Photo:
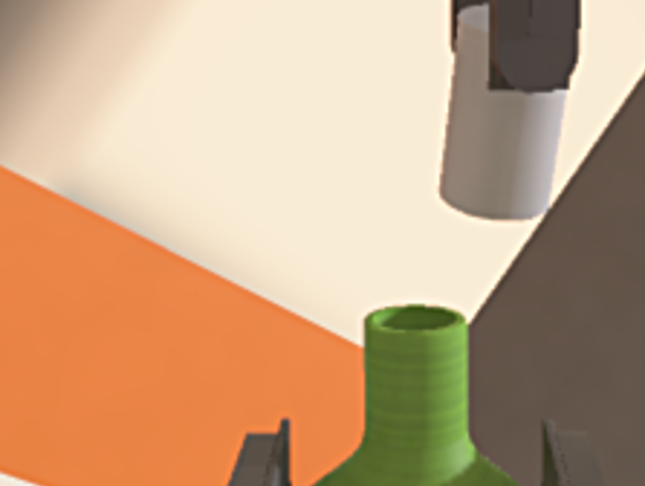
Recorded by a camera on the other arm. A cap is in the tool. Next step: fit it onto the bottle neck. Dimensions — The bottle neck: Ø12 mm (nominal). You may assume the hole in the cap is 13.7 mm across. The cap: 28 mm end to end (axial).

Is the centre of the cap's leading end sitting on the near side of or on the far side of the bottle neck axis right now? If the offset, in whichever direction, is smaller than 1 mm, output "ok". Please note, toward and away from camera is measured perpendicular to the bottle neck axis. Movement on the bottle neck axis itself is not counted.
Far side

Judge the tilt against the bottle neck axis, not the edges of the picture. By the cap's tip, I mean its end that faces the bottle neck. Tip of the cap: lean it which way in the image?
Right

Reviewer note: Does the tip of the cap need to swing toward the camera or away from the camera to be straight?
The tip needs to swing 12° toward the camera.

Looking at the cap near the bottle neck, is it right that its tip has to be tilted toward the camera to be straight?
Yes

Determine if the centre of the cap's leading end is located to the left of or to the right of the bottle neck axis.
Right

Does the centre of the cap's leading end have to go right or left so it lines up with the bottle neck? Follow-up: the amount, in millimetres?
Left, 10.3 mm

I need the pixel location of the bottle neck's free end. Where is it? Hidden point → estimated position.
(415, 318)

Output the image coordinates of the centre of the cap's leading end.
(493, 198)

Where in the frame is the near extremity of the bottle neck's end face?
(413, 333)

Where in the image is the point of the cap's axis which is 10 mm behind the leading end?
(502, 138)

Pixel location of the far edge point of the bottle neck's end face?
(416, 303)

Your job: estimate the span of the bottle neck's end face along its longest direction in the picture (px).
104 px

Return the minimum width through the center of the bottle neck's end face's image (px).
30 px

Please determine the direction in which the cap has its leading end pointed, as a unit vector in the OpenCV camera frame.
[-0.10, 0.91, 0.40]

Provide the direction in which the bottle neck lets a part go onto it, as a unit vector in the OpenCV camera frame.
[0.00, 0.98, 0.19]

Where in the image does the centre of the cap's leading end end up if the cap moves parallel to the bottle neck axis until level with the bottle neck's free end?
(493, 221)

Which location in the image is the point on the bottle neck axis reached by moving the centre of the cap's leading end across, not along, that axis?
(415, 287)
